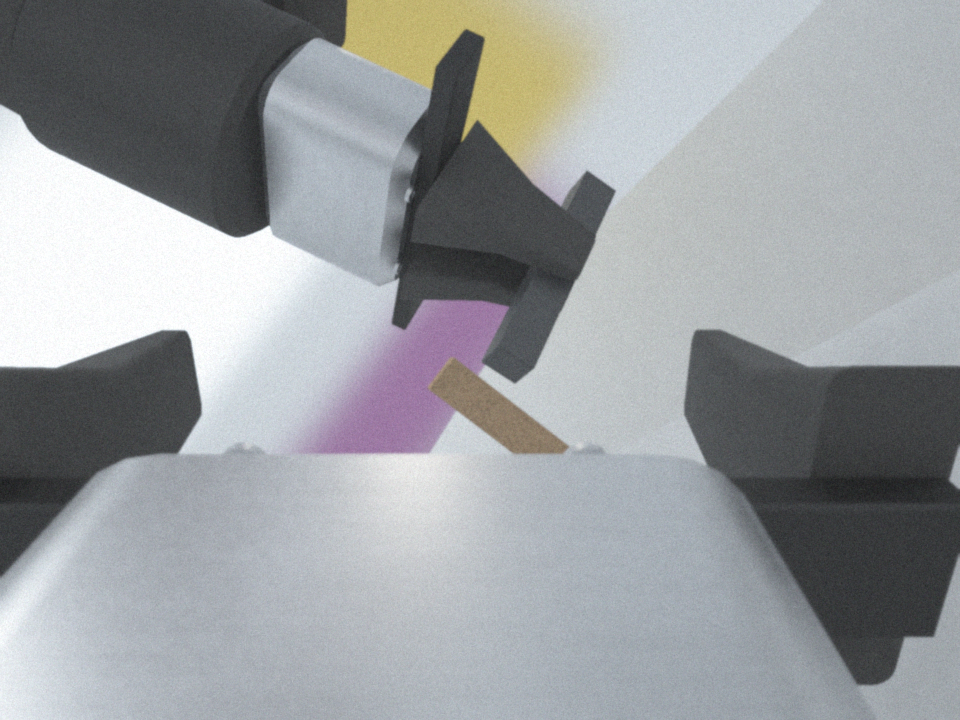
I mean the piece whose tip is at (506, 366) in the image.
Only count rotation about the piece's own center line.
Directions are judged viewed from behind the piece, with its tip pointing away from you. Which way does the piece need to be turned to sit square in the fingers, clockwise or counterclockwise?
Clockwise

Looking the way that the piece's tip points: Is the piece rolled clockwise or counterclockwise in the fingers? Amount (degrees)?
13.3° counterclockwise

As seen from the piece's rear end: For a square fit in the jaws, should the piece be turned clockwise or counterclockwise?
Clockwise

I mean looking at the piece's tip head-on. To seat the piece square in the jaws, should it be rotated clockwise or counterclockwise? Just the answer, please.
Counterclockwise
